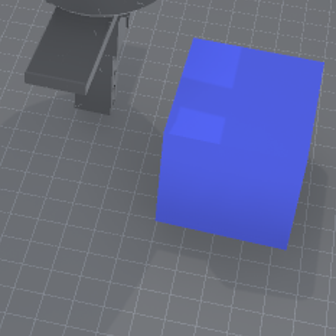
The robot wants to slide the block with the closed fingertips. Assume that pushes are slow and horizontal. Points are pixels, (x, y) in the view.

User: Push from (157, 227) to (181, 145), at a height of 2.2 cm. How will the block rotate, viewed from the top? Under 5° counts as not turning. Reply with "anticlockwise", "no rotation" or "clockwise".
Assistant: clockwise
